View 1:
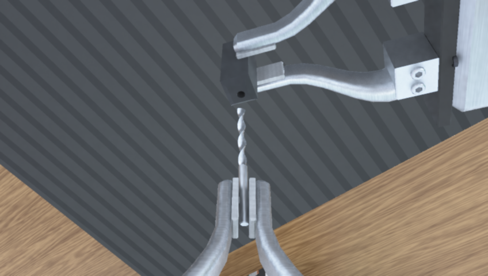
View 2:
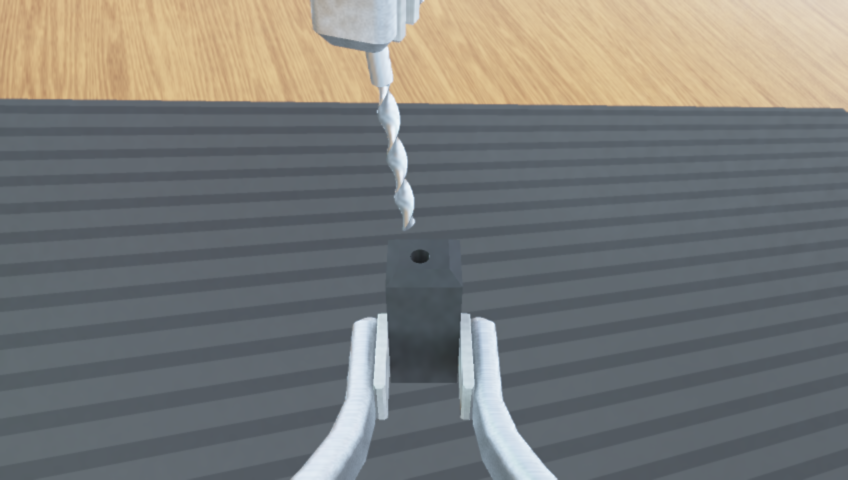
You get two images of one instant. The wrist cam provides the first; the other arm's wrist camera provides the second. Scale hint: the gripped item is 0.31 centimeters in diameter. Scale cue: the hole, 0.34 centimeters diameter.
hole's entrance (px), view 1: [241, 94]
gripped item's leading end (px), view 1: [241, 109]
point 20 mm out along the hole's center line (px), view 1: [240, 129]
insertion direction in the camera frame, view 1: [0.00, -0.71, 0.71]
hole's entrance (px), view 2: [420, 256]
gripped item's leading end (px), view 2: [408, 225]
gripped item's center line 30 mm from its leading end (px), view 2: [378, 58]
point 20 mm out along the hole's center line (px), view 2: [419, 161]
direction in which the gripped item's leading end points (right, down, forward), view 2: [0.12, 0.73, 0.67]
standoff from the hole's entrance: 6.7 mm
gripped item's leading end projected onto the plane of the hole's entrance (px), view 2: [409, 254]
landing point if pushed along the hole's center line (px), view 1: [241, 98]
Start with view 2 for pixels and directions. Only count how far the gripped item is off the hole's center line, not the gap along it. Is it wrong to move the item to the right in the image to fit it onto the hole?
No
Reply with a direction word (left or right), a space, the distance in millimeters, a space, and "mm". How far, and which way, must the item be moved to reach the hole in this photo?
right 1.9 mm
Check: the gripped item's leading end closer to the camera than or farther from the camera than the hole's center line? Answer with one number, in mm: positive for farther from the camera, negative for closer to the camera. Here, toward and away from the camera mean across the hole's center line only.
0.6
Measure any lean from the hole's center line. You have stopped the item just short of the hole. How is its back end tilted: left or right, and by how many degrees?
Left, 7.0°
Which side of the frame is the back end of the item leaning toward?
Left
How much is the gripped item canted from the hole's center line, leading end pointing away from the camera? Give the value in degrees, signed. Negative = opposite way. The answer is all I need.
-0.8
